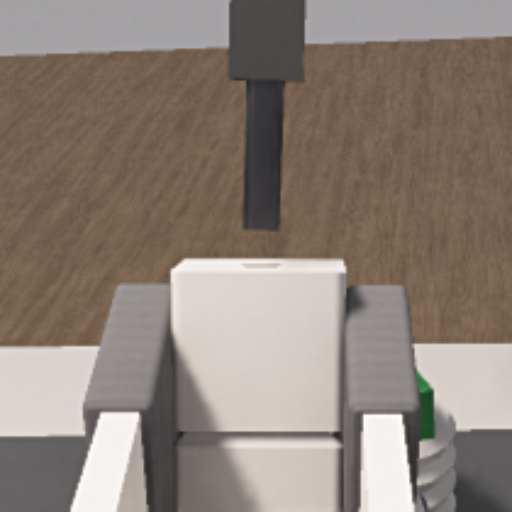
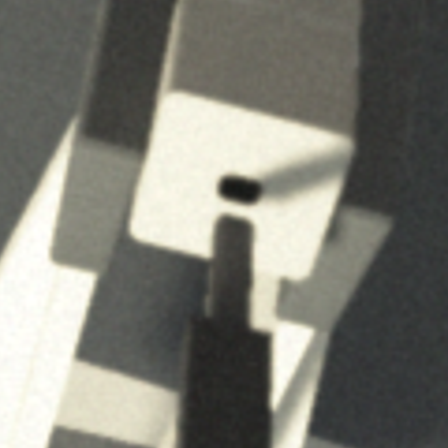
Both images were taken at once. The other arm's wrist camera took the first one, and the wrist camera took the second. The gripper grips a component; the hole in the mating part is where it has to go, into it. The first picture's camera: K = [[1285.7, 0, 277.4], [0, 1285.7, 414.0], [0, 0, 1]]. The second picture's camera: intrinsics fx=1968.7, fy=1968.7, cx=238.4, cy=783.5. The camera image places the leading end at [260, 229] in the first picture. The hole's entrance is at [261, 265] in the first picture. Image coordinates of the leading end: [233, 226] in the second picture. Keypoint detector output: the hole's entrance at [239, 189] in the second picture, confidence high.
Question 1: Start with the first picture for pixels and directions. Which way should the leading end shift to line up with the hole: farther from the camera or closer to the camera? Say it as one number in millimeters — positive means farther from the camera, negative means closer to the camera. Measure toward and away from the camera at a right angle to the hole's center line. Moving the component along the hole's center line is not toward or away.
1.1
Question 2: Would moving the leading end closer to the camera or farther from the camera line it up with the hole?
farther
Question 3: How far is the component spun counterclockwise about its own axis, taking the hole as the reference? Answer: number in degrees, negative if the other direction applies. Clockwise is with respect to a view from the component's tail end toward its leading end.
0
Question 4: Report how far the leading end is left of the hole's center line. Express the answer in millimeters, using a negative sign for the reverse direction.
0.0
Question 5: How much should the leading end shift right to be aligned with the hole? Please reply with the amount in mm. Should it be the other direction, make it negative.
0.0
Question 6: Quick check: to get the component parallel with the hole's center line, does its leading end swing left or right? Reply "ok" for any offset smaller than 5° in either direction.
ok
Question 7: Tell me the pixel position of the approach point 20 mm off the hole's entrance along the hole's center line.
[260, 50]
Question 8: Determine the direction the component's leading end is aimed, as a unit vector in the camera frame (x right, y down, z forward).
[-0.04, 0.98, 0.21]
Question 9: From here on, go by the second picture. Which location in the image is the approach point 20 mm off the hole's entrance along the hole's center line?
[223, 348]
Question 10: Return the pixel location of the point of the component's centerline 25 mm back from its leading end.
[223, 438]
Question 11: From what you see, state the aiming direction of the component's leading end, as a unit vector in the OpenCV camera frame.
[0.03, -0.81, 0.58]
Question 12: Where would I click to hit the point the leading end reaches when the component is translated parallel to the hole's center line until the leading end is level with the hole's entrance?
[236, 200]
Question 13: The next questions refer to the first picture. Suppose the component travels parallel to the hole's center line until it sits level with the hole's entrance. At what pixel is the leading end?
[261, 266]
